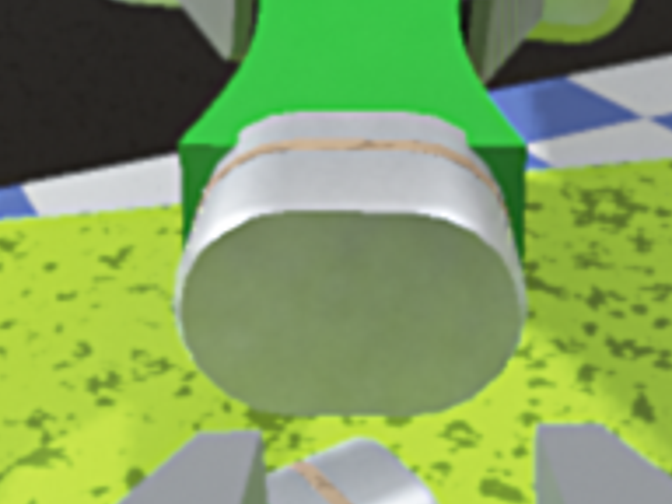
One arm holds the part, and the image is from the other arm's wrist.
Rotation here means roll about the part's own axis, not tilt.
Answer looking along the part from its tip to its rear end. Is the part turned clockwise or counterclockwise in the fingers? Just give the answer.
counterclockwise

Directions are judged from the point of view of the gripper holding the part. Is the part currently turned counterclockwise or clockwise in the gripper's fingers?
clockwise

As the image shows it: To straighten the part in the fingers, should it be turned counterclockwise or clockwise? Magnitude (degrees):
clockwise, 5.6°

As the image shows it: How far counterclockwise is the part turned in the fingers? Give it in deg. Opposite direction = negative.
+5.6
